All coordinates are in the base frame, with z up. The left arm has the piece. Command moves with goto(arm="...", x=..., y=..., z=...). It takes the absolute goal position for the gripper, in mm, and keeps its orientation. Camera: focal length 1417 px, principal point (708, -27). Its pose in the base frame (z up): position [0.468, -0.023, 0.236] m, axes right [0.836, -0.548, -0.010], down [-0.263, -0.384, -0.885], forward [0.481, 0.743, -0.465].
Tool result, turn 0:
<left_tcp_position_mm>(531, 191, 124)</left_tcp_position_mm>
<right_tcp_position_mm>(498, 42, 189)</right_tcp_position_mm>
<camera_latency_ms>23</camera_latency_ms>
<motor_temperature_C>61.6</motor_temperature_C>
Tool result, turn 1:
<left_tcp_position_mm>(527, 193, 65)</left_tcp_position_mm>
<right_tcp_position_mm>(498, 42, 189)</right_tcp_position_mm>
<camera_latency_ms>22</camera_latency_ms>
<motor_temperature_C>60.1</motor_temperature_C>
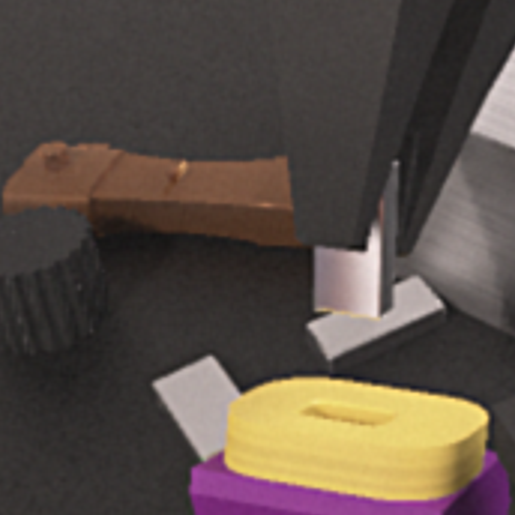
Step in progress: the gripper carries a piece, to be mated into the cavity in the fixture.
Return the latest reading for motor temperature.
60.1 C
